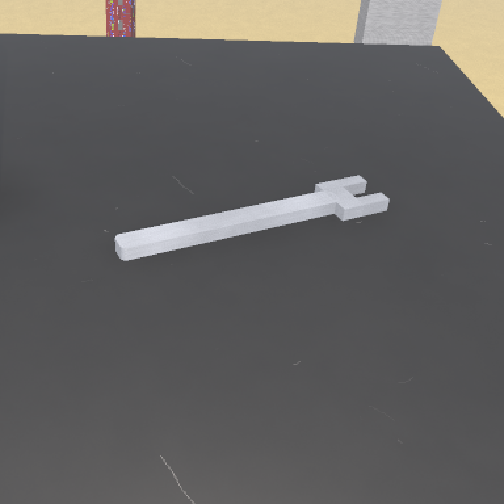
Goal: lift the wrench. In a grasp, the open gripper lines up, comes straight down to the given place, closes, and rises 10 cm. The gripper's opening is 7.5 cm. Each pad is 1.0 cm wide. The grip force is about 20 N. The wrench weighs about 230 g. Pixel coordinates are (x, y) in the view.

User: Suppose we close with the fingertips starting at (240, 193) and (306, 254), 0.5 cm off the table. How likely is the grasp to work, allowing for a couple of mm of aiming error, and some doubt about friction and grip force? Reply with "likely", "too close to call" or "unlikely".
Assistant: likely
